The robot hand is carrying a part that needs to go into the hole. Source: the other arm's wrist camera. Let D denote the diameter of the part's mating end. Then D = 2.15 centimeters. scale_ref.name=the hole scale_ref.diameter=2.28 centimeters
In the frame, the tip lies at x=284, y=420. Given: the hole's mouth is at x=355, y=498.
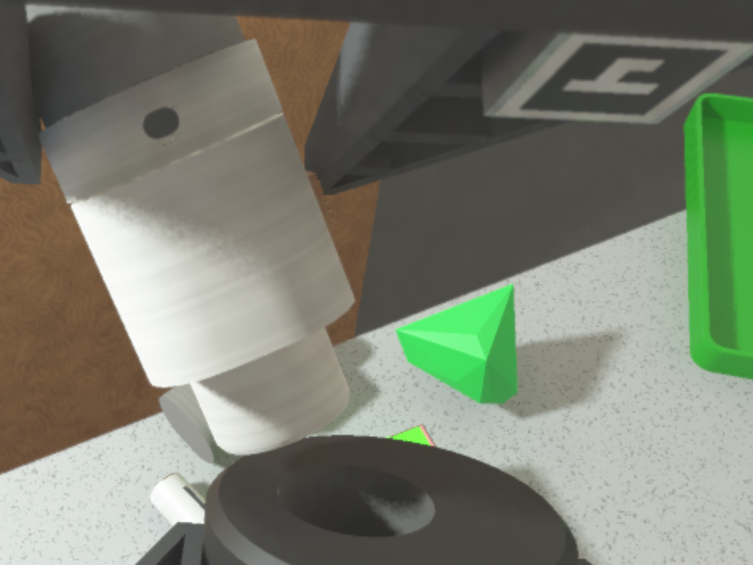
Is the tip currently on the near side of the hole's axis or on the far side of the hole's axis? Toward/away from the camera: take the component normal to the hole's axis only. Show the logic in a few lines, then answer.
Tip at x=284, y=420, hole at x=355, y=498
Gap along the axis ≈ 8.9 mm
Pushed straight in, it lands at x=279, y=474
Its miss has a component of 15.2 px to the far side
Scale that way ≈ 2.9 px/mm
Offset = 15.2 / 2.9 = 5.2 mm
So: Far side
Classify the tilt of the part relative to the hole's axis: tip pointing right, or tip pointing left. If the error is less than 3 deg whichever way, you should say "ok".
Right
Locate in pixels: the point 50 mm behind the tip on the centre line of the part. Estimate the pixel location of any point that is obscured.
x=152, y=103
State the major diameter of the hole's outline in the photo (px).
158 px
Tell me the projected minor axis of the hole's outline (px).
69 px
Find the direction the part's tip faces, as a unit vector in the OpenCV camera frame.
[0.39, 0.89, 0.23]
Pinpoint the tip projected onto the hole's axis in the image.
x=361, y=442
